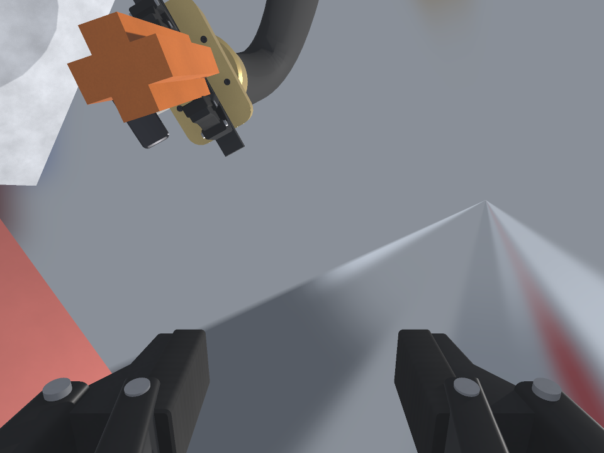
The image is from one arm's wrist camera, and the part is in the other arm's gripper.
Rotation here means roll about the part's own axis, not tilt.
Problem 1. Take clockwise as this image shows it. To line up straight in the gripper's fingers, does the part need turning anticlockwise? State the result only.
yes
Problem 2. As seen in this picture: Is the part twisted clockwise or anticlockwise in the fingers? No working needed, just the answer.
clockwise
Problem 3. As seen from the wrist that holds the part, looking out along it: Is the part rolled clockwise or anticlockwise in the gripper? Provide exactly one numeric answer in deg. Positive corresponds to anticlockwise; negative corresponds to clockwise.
+10.7
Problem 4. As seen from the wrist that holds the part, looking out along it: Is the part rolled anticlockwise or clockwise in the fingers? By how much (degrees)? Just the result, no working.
10.7° anticlockwise
